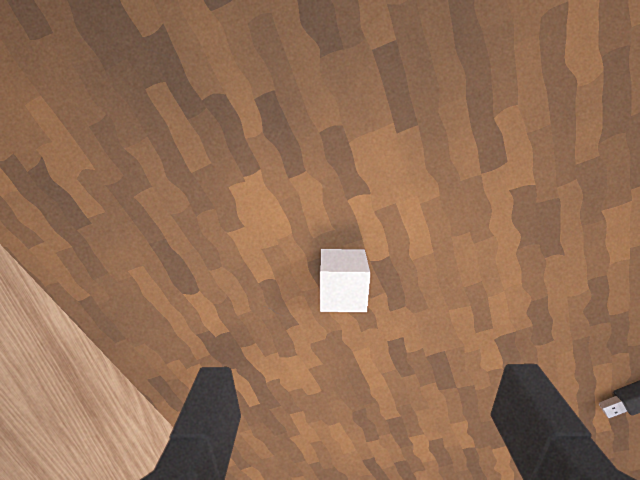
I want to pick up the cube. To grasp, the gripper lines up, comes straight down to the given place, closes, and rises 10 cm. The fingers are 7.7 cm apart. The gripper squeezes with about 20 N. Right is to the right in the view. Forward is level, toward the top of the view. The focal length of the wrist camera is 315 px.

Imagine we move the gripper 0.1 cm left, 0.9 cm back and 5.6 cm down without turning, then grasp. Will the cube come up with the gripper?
No.

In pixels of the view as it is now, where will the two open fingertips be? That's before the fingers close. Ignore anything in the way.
(266, 303) and (430, 300)

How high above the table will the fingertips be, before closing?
2.8 cm
